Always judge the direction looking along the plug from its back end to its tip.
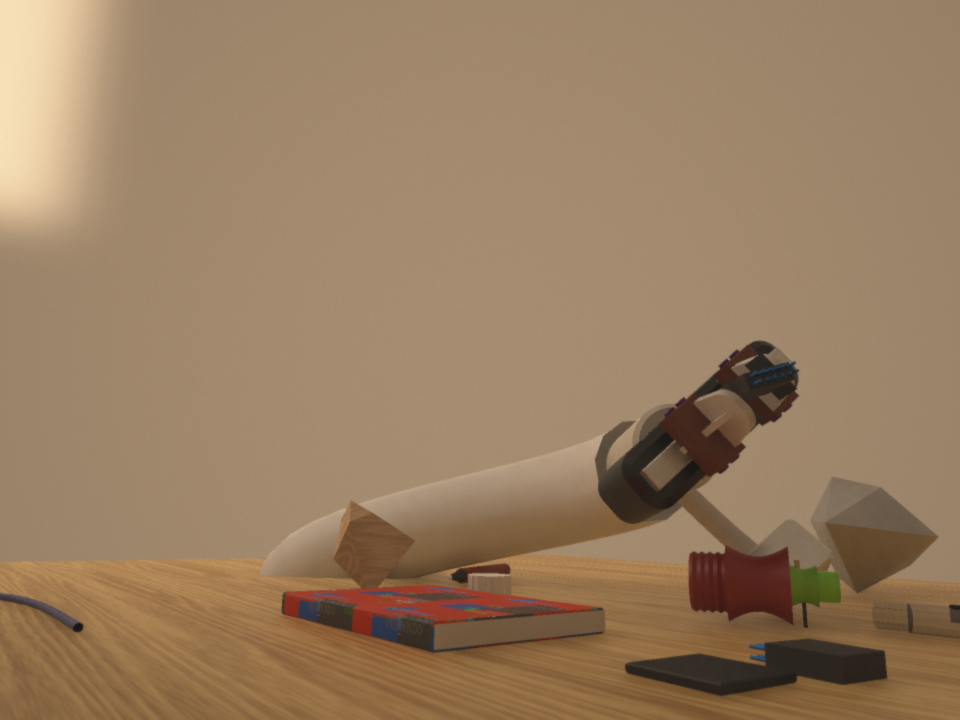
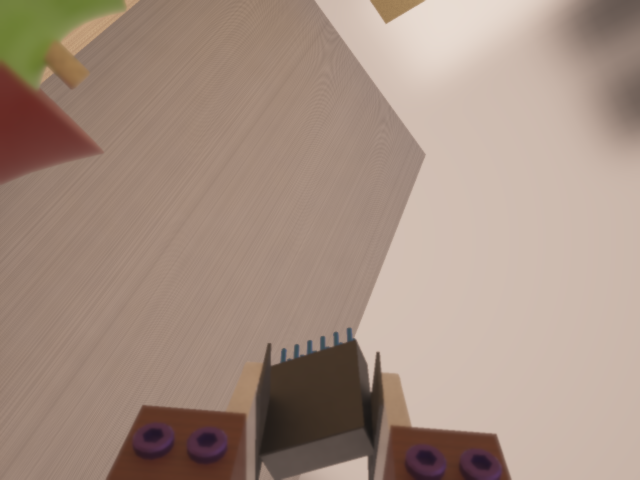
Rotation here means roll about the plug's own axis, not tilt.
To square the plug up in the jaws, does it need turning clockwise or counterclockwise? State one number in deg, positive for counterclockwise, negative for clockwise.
-25

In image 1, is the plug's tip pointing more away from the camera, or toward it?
Toward
